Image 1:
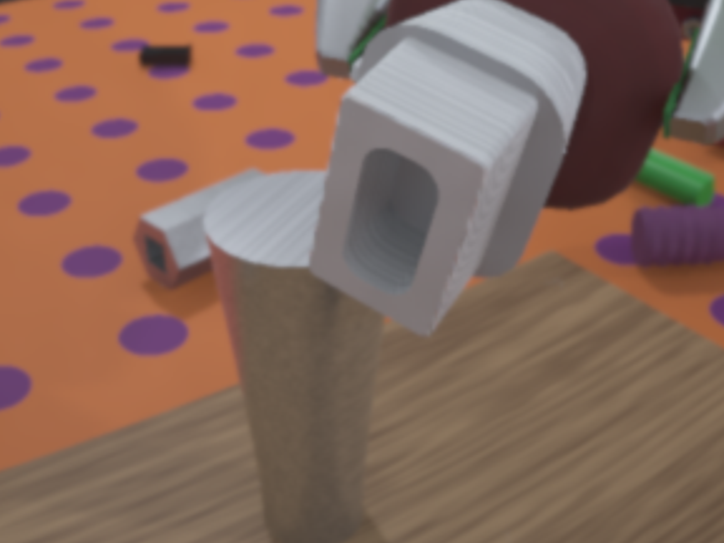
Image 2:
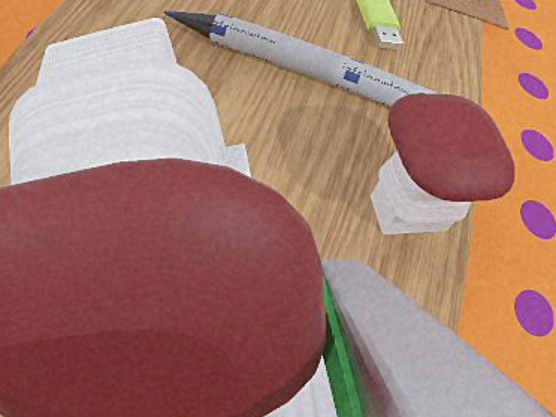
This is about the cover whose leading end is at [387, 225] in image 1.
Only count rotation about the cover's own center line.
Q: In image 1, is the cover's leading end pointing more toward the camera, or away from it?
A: toward
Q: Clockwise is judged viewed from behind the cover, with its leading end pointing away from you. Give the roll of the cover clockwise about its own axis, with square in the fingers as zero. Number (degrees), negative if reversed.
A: -17
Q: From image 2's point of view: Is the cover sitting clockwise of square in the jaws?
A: no
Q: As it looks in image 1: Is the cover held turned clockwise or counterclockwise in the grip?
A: clockwise
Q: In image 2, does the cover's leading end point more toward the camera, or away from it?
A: away
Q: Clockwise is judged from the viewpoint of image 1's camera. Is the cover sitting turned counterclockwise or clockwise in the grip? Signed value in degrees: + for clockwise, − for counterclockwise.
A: 17
